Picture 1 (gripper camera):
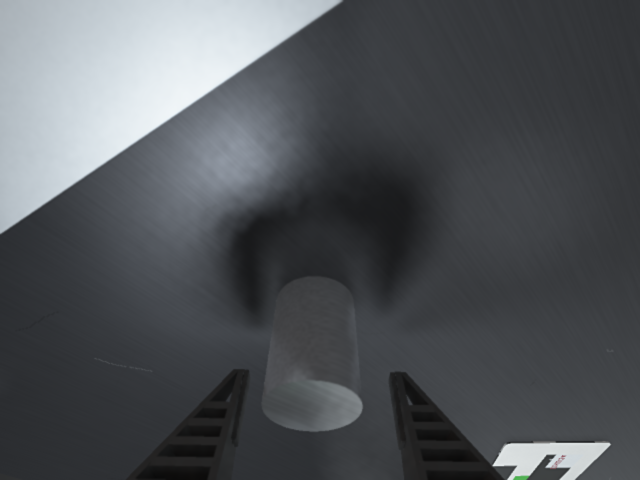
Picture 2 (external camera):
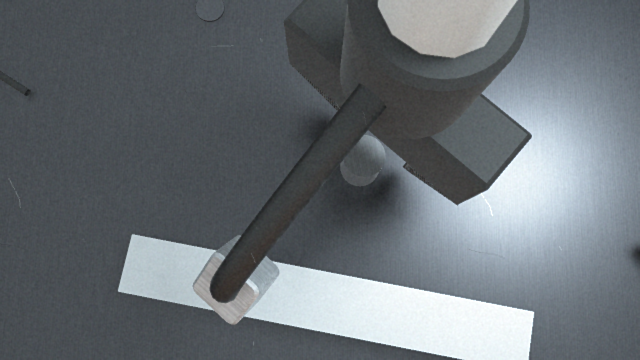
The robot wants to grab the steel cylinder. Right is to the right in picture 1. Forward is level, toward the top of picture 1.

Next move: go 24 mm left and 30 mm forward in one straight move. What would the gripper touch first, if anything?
The steel cylinder
